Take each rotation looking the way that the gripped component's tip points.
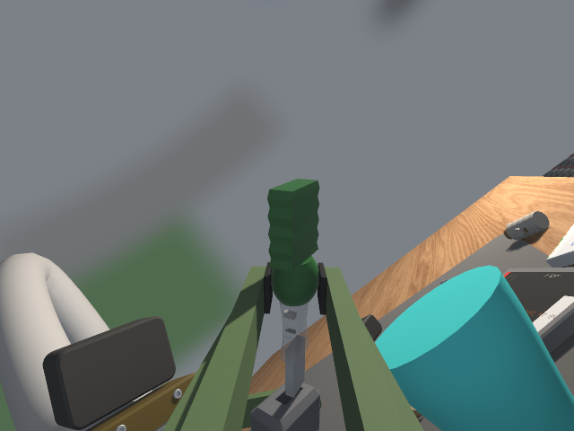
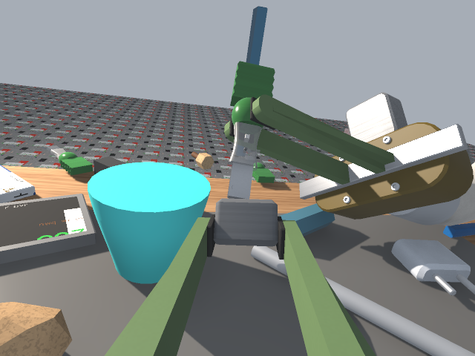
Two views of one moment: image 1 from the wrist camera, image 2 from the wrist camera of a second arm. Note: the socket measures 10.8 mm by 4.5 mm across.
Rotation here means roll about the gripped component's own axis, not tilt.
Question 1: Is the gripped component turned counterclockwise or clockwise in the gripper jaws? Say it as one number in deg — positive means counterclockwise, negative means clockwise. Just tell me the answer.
-26
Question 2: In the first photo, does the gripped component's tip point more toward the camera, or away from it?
Away
